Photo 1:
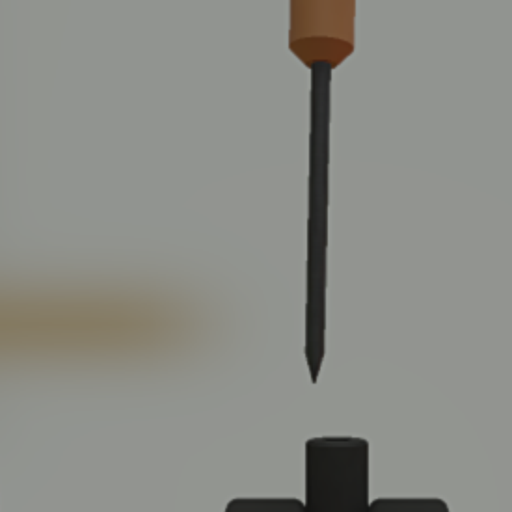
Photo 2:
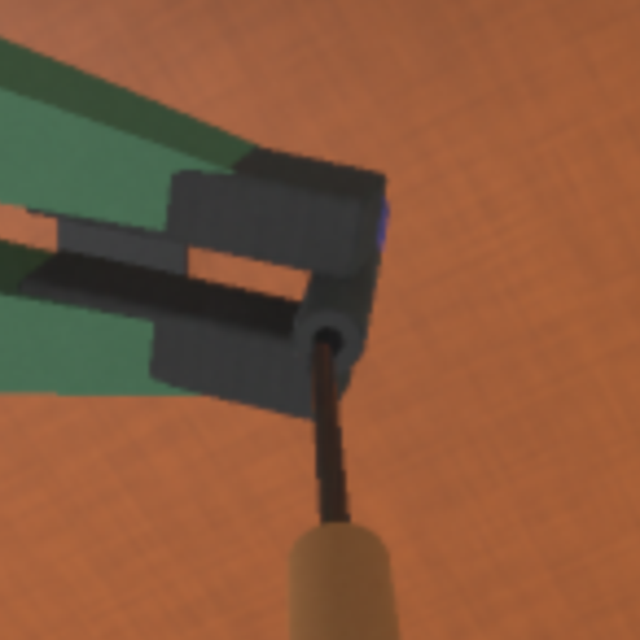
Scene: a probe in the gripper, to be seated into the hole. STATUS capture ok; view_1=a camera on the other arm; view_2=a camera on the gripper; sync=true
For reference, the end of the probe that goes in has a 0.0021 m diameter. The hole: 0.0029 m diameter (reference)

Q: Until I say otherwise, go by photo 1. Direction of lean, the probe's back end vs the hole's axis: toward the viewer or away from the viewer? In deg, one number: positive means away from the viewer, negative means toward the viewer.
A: 8
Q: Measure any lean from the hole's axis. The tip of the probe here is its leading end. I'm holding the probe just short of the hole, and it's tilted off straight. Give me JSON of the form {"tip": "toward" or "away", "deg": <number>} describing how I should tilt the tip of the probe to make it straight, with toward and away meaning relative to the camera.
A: {"tip": "away", "deg": 8}
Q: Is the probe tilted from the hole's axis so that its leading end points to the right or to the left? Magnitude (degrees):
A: 1 deg left
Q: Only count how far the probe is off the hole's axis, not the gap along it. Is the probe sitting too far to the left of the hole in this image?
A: Yes
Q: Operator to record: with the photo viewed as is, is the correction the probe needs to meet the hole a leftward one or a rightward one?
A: Rightward
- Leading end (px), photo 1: (314, 383)
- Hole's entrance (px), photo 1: (336, 439)
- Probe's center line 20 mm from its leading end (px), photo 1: (318, 193)
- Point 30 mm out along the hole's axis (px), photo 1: (336, 149)
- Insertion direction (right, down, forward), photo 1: [0.00, 0.98, 0.18]
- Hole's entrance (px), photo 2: (328, 342)
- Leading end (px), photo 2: (320, 342)
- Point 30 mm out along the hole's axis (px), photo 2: (291, 498)
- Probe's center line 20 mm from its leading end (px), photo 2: (329, 454)
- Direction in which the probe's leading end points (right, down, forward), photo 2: [-0.06, -0.58, 0.81]
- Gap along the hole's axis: 6.0 mm
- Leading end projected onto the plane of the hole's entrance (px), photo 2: (326, 317)
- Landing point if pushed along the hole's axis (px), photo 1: (314, 440)
